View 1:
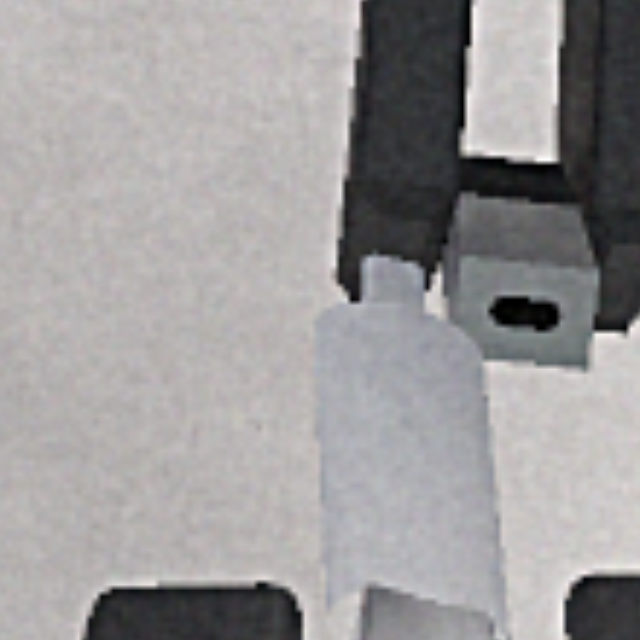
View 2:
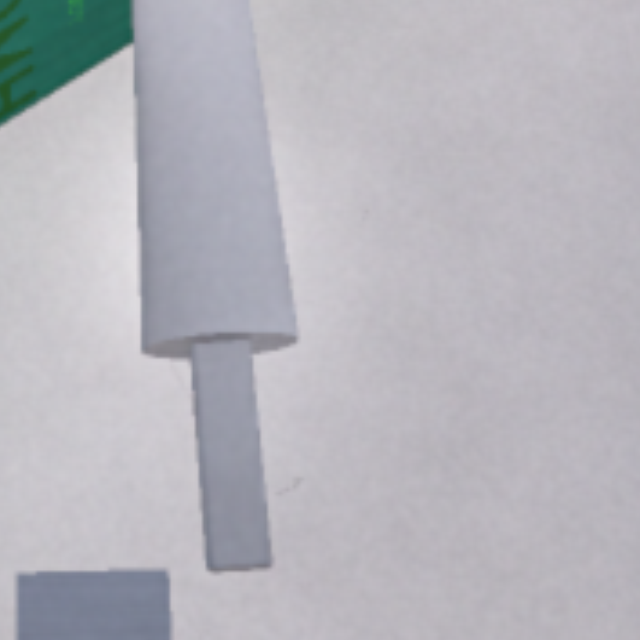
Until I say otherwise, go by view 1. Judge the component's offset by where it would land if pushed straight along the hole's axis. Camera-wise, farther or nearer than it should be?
Nearer

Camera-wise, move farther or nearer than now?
Farther

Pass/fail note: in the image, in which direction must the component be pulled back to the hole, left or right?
Right

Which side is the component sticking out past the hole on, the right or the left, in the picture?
left
